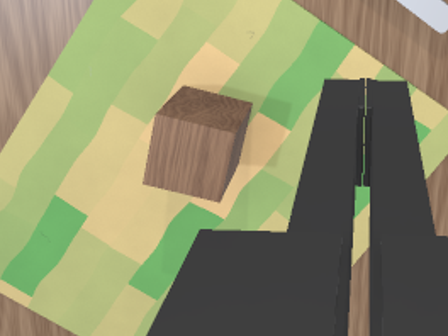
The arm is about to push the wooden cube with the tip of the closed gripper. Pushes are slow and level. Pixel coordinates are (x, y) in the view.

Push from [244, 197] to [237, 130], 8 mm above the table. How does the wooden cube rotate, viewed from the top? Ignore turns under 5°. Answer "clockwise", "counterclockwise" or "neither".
counterclockwise
